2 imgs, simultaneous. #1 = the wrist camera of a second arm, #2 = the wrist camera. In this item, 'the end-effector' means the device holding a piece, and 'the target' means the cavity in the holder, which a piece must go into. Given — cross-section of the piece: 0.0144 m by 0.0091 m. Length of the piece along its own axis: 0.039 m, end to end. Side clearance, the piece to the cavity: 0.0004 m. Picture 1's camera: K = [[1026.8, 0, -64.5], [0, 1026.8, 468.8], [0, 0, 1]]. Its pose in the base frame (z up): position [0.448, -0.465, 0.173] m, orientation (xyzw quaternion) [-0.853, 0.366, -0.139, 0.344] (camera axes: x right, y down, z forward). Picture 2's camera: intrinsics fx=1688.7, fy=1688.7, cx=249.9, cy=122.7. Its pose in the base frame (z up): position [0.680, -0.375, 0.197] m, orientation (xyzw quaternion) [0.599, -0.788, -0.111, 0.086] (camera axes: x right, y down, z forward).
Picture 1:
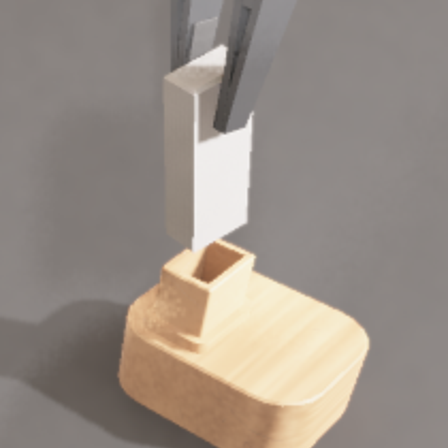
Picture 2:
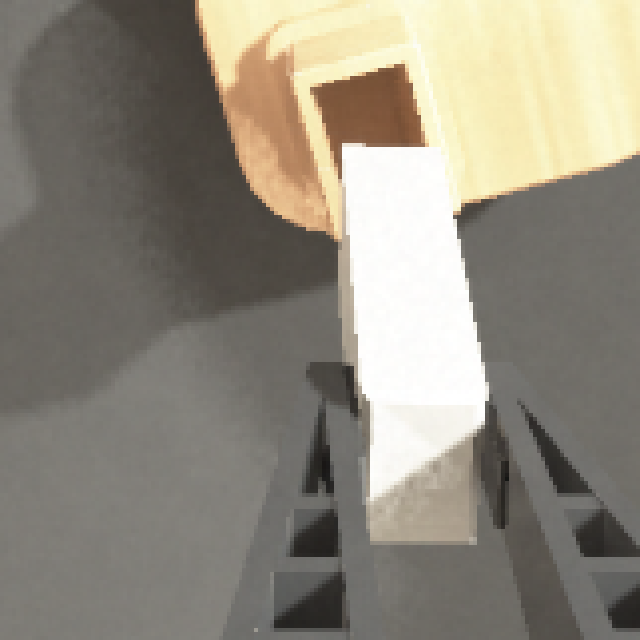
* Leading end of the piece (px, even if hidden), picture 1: (205, 230)
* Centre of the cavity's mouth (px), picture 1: (208, 261)
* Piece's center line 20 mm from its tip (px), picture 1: (207, 152)
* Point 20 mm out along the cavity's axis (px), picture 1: (225, 182)
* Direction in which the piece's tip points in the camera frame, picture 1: [0.19, 0.61, 0.77]
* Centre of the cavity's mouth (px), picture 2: (376, 145)
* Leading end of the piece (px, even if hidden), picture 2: (387, 209)
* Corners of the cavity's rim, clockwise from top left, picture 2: (309, 87), (406, 61), (442, 201), (347, 226)
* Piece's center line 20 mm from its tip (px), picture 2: (402, 328)
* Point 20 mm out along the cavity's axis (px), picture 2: (393, 211)
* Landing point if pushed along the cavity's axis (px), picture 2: (380, 178)
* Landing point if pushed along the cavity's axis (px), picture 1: (198, 266)

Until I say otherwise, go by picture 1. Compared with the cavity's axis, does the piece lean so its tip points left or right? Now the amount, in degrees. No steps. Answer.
8.0° right

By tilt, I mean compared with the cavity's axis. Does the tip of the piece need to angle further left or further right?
Further left

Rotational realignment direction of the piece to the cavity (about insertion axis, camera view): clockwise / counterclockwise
counterclockwise

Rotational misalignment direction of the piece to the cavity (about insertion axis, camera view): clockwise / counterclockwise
clockwise

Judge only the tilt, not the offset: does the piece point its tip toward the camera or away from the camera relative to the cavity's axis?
Away

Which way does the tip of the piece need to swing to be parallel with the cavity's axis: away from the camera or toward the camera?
Toward

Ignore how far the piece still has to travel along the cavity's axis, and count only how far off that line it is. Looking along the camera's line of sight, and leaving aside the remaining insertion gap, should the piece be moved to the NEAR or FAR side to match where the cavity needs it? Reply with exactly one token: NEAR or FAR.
FAR
